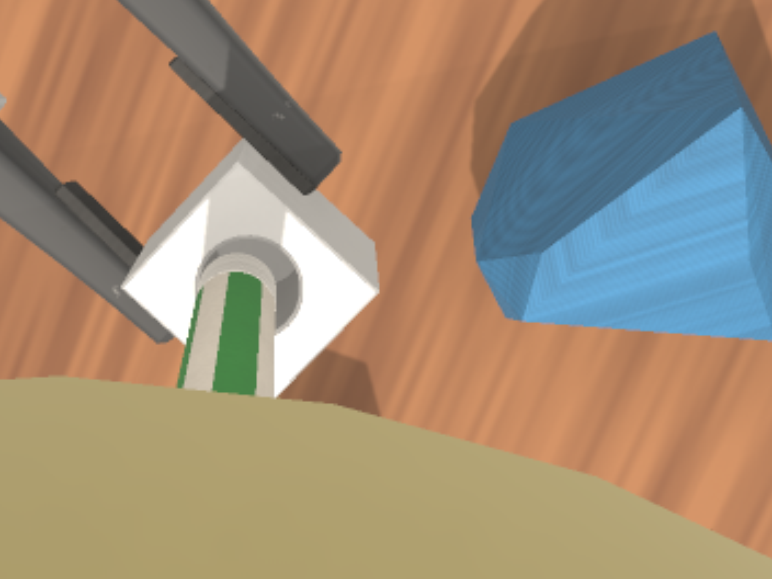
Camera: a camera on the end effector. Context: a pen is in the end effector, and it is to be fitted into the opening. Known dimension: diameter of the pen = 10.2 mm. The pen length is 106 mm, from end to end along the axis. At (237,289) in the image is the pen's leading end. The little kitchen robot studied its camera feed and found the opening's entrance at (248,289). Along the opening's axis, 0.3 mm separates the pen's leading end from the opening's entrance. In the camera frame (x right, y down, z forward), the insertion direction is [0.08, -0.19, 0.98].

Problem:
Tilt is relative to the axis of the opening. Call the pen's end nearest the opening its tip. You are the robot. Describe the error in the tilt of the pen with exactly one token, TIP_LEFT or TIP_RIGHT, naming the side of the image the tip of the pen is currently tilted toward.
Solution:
TIP_LEFT
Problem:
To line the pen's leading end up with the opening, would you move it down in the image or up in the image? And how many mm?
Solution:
0.0 mm
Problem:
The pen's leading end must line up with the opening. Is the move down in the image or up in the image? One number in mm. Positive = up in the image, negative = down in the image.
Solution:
0.0
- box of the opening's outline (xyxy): [198, 239, 299, 337]
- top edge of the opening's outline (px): (249,239)
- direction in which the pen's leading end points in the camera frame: [0.04, -0.21, 0.98]
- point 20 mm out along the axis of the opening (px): (239,329)
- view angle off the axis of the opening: 14°
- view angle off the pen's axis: 15°
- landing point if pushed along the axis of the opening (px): (237,288)
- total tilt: 2°
